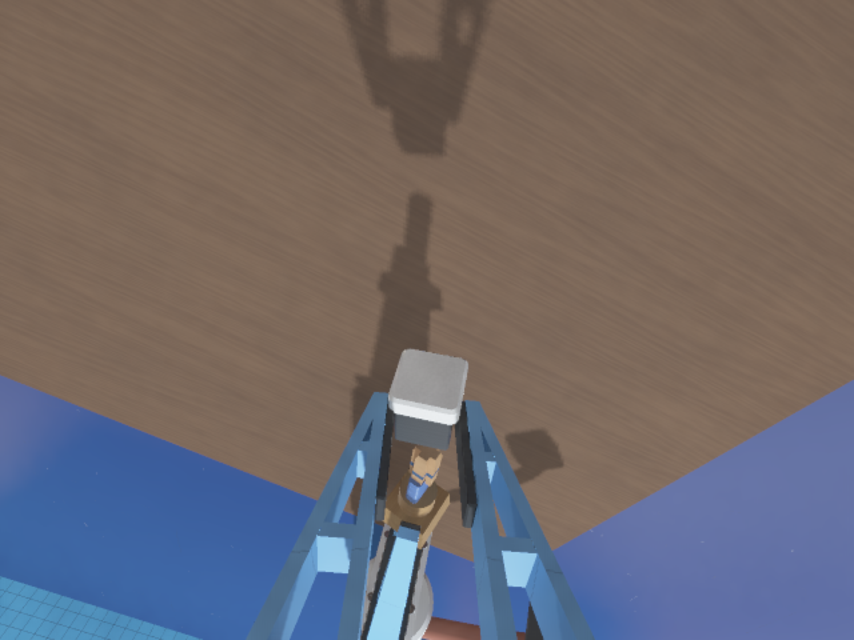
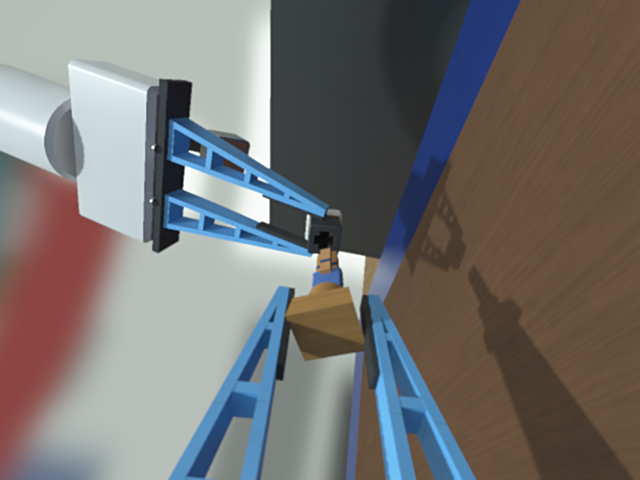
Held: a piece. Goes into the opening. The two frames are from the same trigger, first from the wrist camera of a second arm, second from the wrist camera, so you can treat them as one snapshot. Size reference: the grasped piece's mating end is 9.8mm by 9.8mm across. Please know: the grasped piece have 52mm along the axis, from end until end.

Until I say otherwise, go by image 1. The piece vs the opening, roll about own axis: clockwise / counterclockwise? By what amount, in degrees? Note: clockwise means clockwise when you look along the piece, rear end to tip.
Counterclockwise, 21°

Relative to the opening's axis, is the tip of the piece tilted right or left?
Right

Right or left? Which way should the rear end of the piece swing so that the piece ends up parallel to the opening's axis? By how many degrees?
Right, 4°

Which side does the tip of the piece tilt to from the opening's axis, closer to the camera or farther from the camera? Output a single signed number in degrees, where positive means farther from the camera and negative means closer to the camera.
+2

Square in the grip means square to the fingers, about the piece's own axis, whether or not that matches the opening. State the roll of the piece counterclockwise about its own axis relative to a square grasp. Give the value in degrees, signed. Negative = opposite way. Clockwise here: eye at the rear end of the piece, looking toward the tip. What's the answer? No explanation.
+21
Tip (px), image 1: (428, 450)
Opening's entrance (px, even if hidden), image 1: (426, 422)
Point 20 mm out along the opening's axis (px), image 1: (423, 451)
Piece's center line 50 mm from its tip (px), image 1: (414, 507)
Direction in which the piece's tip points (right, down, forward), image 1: [0.11, -0.71, -0.70]
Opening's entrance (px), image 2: (324, 240)
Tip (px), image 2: (327, 255)
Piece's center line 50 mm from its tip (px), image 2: (327, 329)
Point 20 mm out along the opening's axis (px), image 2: (325, 258)
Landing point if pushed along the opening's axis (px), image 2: (326, 238)
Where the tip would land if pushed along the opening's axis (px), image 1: (431, 420)
